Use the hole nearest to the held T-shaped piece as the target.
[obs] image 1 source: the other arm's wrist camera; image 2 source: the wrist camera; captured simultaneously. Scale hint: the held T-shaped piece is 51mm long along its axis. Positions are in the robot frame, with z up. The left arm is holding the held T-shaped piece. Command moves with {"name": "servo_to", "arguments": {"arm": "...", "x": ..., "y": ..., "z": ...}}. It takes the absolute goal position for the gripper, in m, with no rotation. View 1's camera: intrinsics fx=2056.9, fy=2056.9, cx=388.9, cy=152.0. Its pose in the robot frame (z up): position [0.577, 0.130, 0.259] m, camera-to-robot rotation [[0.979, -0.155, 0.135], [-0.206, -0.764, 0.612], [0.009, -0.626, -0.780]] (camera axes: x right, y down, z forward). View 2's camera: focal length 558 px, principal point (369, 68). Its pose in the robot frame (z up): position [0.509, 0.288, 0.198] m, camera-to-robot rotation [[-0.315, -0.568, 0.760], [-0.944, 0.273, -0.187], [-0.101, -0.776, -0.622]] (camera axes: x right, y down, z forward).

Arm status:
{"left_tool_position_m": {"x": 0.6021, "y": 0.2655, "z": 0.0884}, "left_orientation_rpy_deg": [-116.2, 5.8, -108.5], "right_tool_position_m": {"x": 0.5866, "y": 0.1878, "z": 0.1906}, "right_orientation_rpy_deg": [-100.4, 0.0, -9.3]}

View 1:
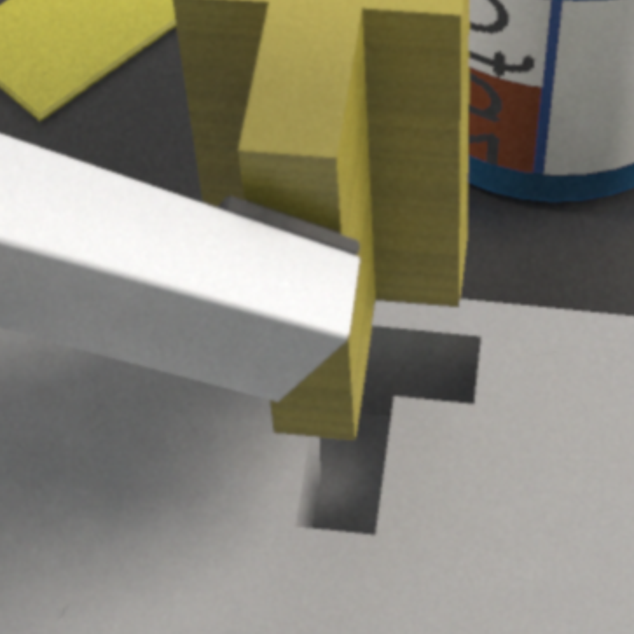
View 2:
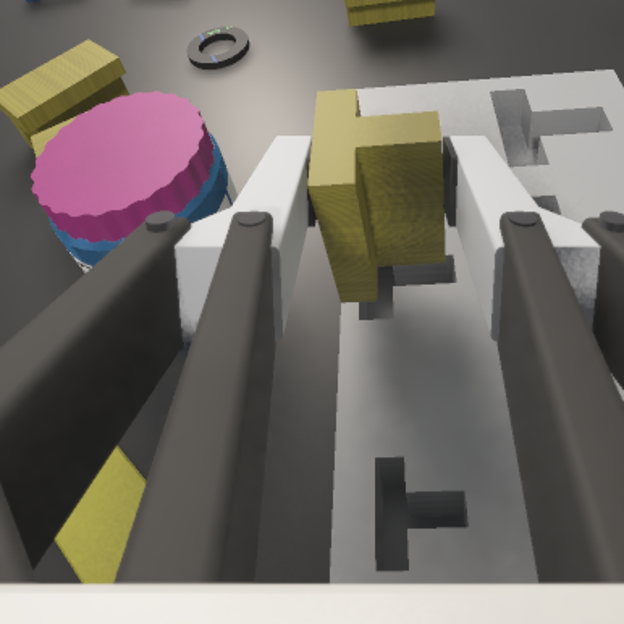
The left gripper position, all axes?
{"x": 0.6021, "y": 0.2655, "z": 0.0884}
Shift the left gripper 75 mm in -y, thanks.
{"name": "servo_to", "arguments": {"arm": "left", "x": 0.6021, "y": 0.1905, "z": 0.0884}}
